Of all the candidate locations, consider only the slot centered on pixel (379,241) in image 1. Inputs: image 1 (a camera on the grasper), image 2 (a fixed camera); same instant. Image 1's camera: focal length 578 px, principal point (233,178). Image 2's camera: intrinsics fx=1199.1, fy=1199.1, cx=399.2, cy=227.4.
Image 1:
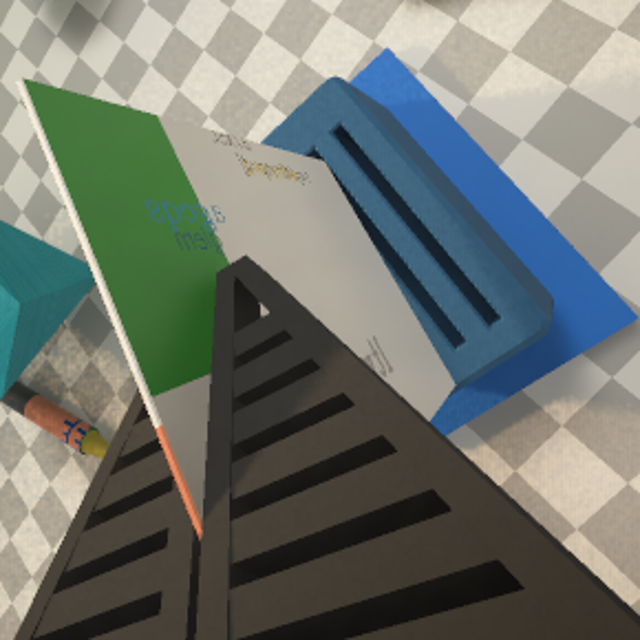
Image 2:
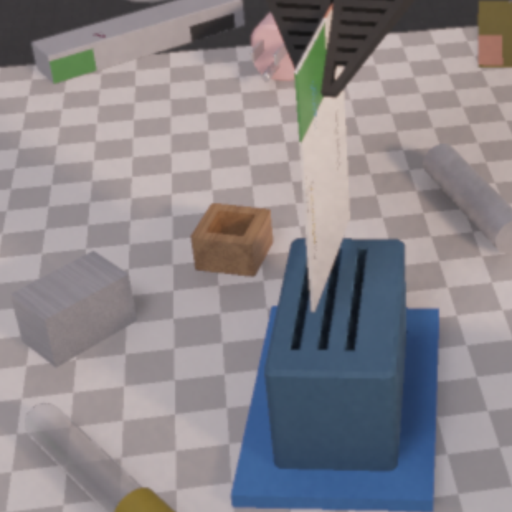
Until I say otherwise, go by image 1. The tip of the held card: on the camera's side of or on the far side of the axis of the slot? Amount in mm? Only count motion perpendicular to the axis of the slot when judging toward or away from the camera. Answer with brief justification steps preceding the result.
Image 1: tip at (384,266), slot at (379,241)
Image 2: tip at (331,262), slot at (330,295)
Let g be the gap along the axis, d the offset away from image 1's camera, and s the offset downward in image 1
s ≈ 5.6 mm
In image 1 it looks -0.5 mm out along the axis: 0.28 g + 0.96 d - 0.07 s = -0.5
In image 2 it looks 10.9 mm out along the axis: 0.79 g - 0.37 d + 0.49 s = 10.9
Solving: g = 9.0 mm, d = -2.7 mm
Answer: Camera's side, 2.7 mm
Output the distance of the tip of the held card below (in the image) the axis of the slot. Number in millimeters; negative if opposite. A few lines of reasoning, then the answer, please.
Tip at (384,266), slot at (379,241)
Gap along the axis ≈ 9.1 mm
Pushed straight in, it lands at (395,263)
Its miss has a component of 24.5 px down in the image
Scale that way ≈ 4.38 px/mm
Offset = 24.5 / 4.38 = 5.6 mm
Answer: 5.6
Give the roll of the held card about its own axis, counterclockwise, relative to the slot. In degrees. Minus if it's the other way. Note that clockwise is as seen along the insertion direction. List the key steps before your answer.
Across its tip, its midline runs from (326,167) to (450,379)
Matched to the slot, that would run from (315,176) to (464,371)
So it's rolled about 8° clockwise
Answer: -8
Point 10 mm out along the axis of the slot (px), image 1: (366,242)
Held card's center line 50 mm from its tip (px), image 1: (287,286)
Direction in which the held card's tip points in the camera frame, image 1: [0.50, 0.07, 0.86]
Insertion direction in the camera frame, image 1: [0.50, 0.07, 0.86]
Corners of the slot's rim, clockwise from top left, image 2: (333,247), (342,247), (327,349), (317,349)
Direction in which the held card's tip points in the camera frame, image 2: [0.02, 0.82, 0.57]
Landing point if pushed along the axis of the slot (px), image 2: (333,284)
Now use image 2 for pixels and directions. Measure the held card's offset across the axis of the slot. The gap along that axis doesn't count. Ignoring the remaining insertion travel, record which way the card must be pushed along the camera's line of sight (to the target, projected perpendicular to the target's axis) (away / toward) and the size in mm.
Toward, 6.1 mm
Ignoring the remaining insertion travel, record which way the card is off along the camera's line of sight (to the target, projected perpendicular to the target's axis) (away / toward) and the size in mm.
Away, 6.1 mm
